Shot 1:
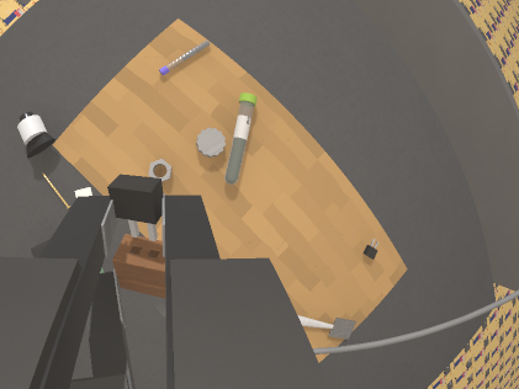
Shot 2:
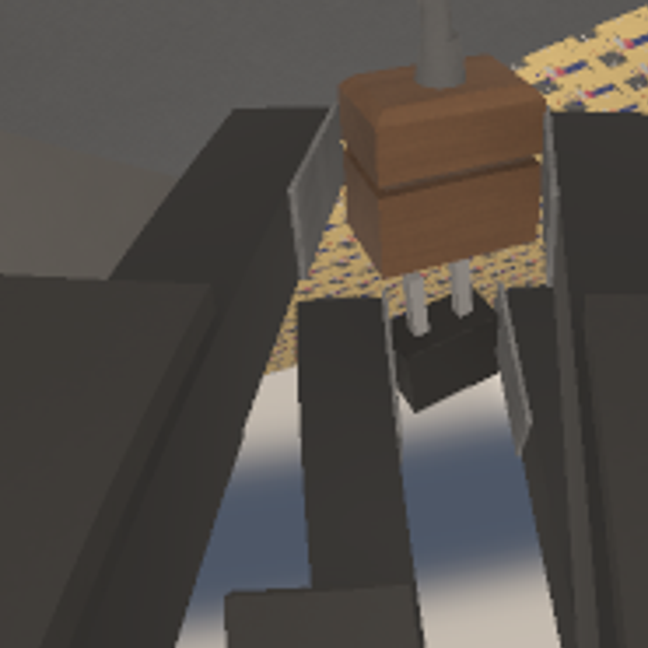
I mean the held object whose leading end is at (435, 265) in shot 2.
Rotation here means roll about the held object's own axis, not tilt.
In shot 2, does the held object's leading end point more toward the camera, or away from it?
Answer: toward
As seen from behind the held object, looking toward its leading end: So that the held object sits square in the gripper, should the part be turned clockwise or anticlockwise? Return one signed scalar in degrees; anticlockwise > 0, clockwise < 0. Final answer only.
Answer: 22
